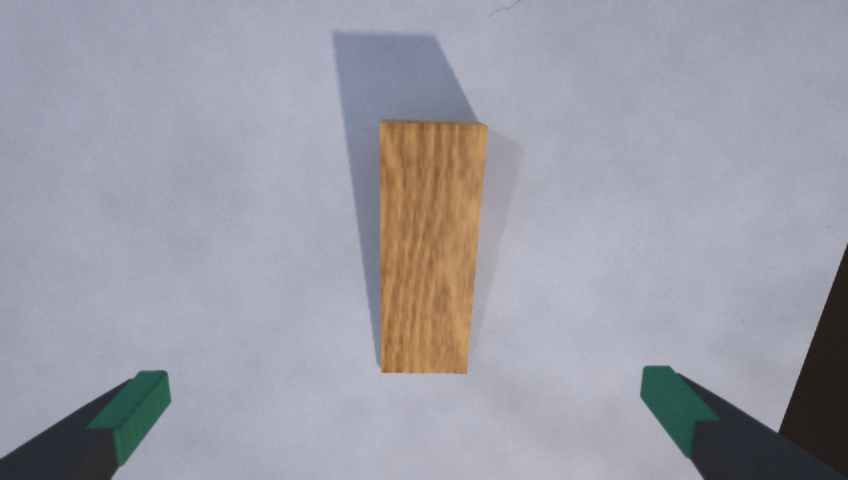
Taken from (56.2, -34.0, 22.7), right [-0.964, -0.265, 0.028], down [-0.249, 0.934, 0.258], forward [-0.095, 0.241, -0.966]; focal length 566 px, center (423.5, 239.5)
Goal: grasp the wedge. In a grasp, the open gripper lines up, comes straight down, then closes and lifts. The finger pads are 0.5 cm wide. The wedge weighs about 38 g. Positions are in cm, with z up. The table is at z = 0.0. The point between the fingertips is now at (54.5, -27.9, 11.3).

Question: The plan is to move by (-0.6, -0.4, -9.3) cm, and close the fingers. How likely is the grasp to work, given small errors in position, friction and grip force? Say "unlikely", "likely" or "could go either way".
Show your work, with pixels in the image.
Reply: Open fingertips: (288, 255) and (563, 254)
Their height above the table: 2.0 cm
Way in: clear.
Between the pads: nothing. They close 0.3 cm short of it.
Answer: unlikely
